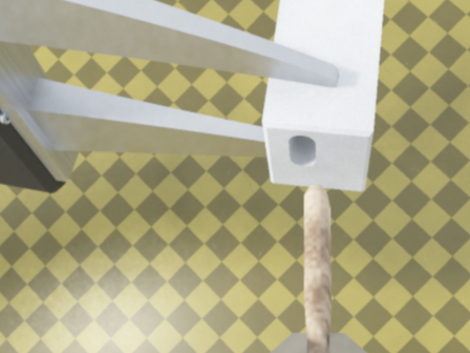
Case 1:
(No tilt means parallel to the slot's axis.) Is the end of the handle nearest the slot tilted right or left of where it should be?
left
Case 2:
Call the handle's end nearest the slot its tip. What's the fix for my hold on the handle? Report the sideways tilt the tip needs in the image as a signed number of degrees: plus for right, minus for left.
6°
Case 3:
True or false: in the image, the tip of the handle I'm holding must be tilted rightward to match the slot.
True
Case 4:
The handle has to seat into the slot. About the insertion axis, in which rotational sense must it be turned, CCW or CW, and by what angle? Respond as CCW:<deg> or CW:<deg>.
CW:6
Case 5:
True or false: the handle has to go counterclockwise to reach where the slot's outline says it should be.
False.
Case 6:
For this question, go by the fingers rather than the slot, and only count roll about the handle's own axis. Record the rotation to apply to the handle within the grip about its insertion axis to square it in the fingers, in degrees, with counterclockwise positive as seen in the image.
-6°
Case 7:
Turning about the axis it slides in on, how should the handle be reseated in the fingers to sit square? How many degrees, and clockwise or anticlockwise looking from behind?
6 degrees clockwise
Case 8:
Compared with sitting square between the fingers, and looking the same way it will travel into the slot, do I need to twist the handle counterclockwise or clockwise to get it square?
clockwise
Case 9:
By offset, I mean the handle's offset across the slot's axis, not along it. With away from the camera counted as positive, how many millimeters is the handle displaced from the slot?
6.1 mm
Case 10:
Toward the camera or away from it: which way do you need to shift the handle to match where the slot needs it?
Toward
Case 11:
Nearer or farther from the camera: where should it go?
nearer
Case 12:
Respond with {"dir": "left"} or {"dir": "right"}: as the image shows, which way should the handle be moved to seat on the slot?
{"dir": "left"}
